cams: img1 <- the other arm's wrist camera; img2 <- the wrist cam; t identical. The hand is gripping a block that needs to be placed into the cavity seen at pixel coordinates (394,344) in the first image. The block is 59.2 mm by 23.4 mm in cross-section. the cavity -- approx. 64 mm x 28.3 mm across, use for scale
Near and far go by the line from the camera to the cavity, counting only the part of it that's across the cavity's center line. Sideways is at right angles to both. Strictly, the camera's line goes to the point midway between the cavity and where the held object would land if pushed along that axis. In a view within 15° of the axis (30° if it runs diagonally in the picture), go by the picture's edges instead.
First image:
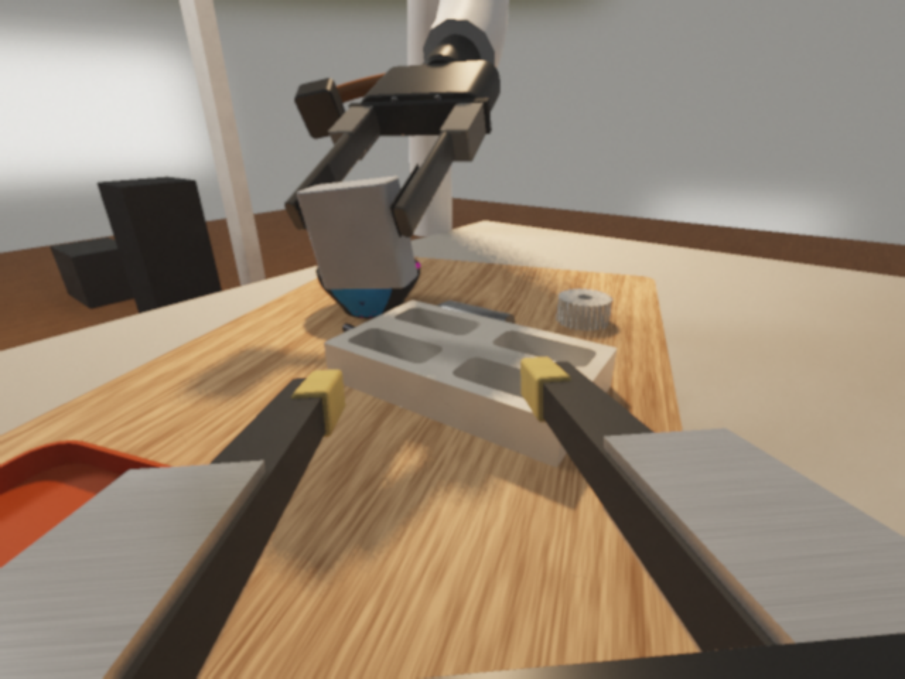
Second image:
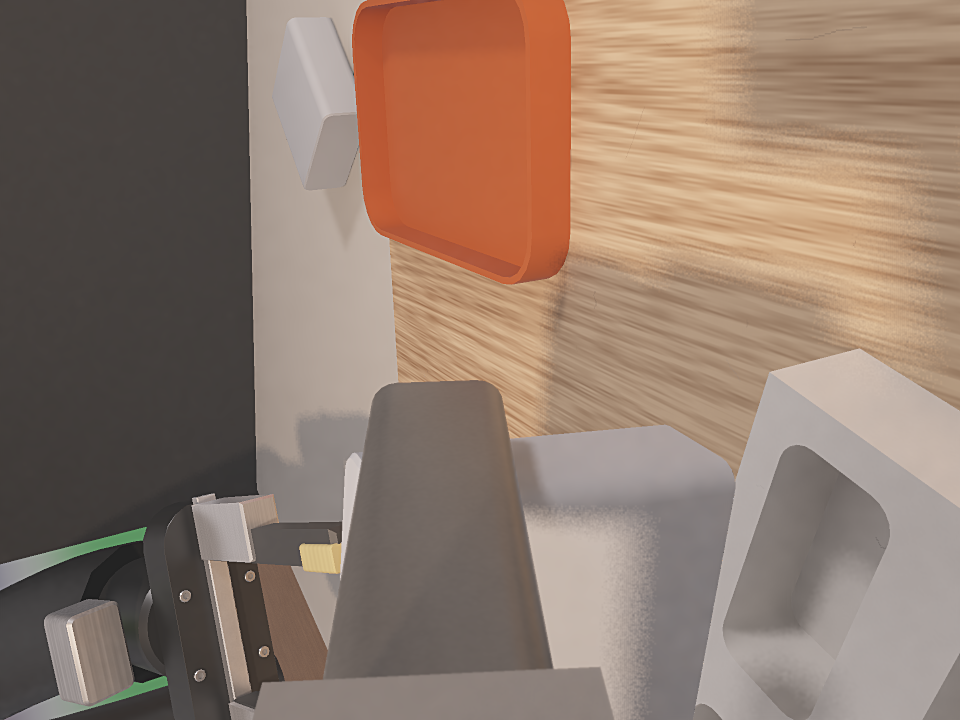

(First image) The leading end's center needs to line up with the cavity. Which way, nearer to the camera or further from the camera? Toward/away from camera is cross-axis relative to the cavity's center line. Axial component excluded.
nearer
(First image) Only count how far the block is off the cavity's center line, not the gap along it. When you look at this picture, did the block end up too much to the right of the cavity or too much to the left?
left
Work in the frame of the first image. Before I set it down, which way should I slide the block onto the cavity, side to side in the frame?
Right
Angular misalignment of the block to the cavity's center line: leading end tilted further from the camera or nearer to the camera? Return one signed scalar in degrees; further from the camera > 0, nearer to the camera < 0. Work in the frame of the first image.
+1
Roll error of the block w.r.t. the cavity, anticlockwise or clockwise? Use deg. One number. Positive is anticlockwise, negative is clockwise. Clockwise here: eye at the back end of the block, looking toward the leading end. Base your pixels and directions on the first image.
+14
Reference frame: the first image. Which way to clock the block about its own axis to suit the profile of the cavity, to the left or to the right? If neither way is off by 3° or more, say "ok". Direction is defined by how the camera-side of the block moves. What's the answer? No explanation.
left
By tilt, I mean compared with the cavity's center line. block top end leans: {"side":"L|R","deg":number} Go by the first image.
{"side":"L","deg":8}
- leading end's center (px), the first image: (370, 281)
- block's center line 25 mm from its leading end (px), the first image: (361, 243)
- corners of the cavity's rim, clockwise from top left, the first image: (343, 341), (372, 326), (447, 347), (420, 365)
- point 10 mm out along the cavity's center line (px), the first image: (393, 330)
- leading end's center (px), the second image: (673, 589)
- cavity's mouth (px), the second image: (795, 588)
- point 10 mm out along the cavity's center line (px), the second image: (761, 602)
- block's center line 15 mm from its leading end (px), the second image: (604, 602)
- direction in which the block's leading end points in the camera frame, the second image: [0.91, -0.04, 0.42]
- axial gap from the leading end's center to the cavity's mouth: 39.4 mm
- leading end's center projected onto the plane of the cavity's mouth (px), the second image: (822, 531)
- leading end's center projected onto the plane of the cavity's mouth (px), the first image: (375, 337)
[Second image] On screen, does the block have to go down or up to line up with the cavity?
Down
